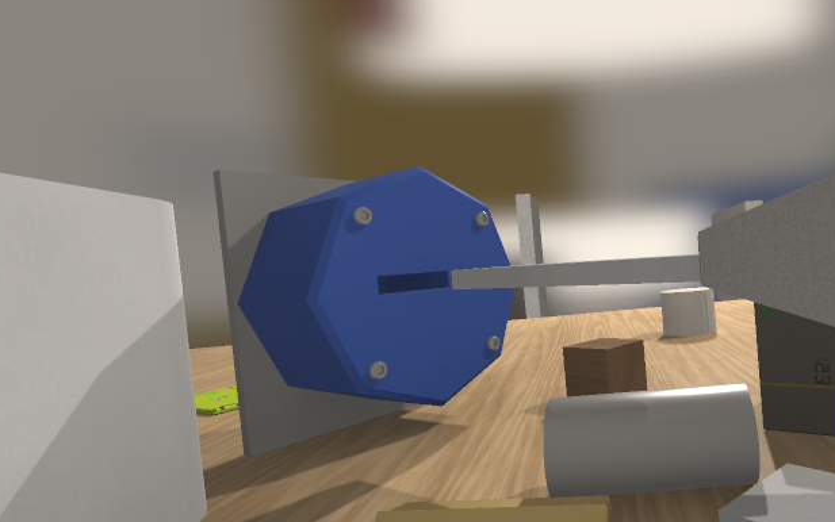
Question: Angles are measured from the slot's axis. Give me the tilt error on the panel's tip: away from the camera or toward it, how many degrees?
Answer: Away from the camera, 2°
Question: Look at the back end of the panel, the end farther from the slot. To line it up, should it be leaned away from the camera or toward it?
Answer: Away
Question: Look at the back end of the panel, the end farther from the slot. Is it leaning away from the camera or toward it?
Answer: Toward it
